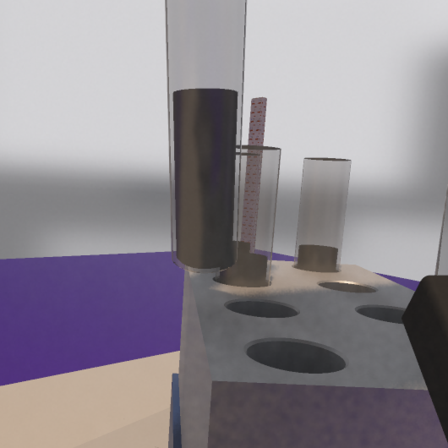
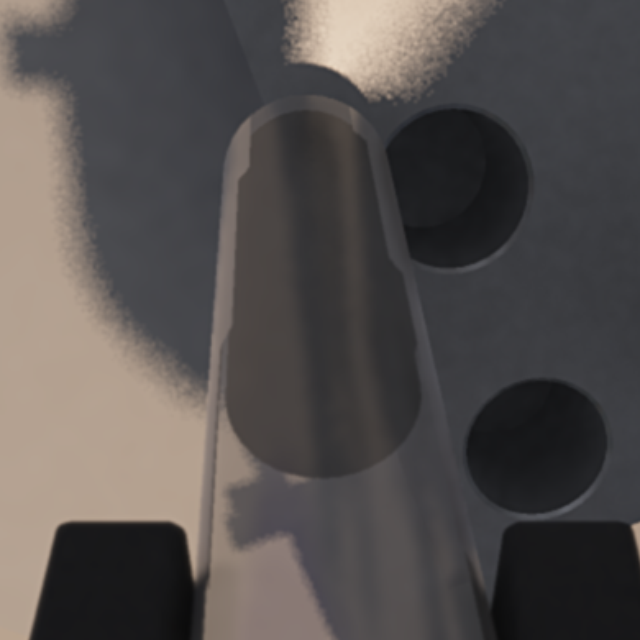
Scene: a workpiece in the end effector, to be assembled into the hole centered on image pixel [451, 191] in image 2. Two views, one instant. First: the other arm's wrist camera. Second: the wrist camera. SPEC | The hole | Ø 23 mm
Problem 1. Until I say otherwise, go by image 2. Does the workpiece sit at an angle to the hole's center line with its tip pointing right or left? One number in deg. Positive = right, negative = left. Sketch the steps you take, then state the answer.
Tip at (306, 175)
50 mm back along its center line: (322, 378)
If it were straight, that would be at (304, 229)
The difference has a component of 15.8 px right
At about 10.46 px/mm, that's 15.8 / 10.46 = 1.5 mm
Its rear end leans asin(1.5 / 50) = 2° that way, so its tip points left
So: -2

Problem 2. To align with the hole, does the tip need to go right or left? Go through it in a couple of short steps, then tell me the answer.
Tip at (306, 175), hole at (451, 191)
Gap along the axis ≈ 12.9 mm
Pushed straight in, it lands at (306, 166)
Its miss has a component of 145.3 px left
Scale that way ≈ 6.82 px/mm
Offset = 145.3 / 6.82 = 21.3 mm
So: right

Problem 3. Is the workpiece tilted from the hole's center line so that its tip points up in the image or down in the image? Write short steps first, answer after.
Tip at (306, 175)
50 mm back along its center line: (322, 378)
If it were straight, that would be at (304, 229)
The difference has a component of 153.3 px down in the image
At about 10.38 px/mm, that's 153.3 / 10.38 = 14.8 mm
Its rear end leans asin(14.8 / 50) = 17° that way, so its tip points up in the image
So: up

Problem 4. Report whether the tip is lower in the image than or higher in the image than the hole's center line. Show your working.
Tip at (306, 175), hole at (451, 191)
Gap along the axis ≈ 12.9 mm
Pushed straight in, it lands at (306, 166)
Its miss has a component of 25.3 px up in the image
Scale that way ≈ 7.07 px/mm
Offset = 25.3 / 7.07 = 3.6 mm
So: higher
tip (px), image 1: (204, 259)
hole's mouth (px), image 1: (261, 307)
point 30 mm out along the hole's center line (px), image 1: (269, 214)
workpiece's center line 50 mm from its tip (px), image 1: (205, 106)
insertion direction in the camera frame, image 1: [-0.06, 0.99, 0.16]
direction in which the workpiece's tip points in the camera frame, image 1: [0.01, 0.90, 0.44]
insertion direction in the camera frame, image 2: [-0.03, -0.37, 0.93]
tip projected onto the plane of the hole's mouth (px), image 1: (201, 296)
